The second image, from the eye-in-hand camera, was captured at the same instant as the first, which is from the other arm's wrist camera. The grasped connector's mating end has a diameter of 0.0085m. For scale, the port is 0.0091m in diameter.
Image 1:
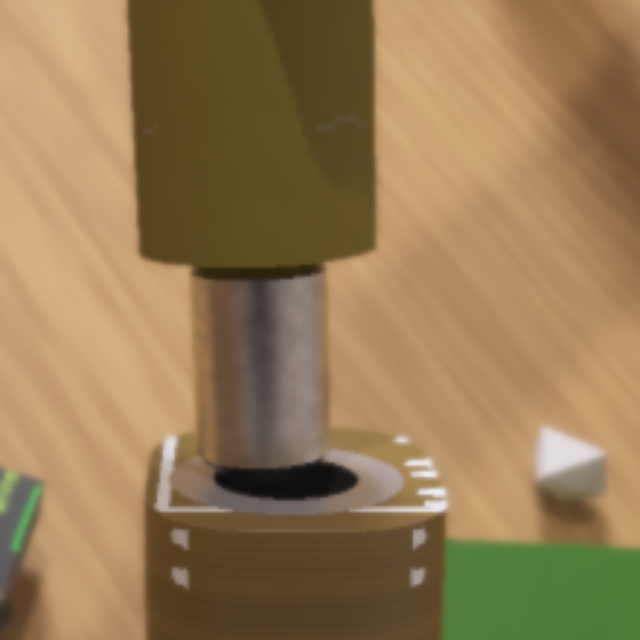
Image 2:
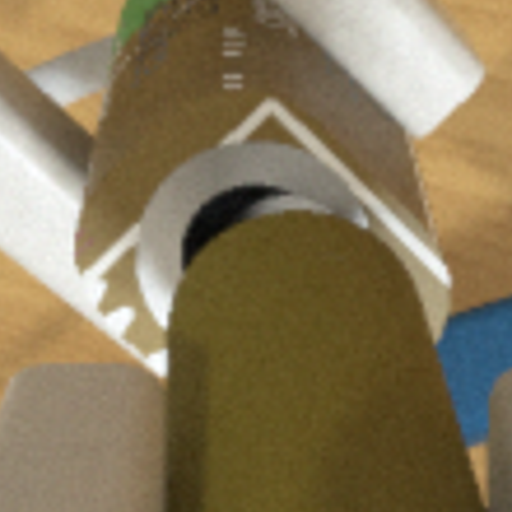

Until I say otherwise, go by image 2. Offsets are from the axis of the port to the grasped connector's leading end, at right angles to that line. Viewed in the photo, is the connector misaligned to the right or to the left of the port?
Right
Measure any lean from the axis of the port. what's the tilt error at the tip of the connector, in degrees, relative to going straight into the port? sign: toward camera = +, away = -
-2°
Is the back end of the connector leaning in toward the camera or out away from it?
toward
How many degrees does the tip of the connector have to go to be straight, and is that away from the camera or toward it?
2°, toward the camera
